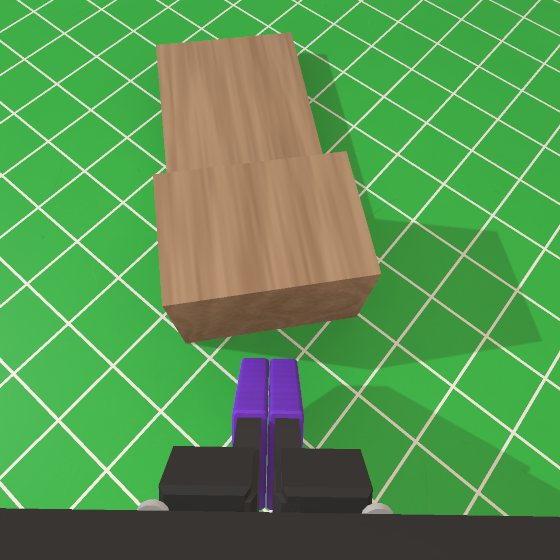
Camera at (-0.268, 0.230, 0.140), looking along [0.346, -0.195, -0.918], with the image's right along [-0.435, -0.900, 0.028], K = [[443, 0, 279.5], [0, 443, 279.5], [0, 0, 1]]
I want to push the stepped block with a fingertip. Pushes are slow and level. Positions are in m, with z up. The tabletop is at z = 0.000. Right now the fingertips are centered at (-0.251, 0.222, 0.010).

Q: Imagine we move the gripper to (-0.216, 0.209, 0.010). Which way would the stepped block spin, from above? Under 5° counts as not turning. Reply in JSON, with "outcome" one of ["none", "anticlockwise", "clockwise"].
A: {"outcome": "none"}

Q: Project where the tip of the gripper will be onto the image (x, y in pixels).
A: (258, 279)

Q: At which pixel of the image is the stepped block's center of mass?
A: (252, 198)

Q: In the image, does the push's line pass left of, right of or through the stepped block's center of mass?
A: Through it

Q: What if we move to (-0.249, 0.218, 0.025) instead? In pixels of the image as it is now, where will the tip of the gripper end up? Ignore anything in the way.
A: (276, 374)

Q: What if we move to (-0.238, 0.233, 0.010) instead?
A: (214, 374)
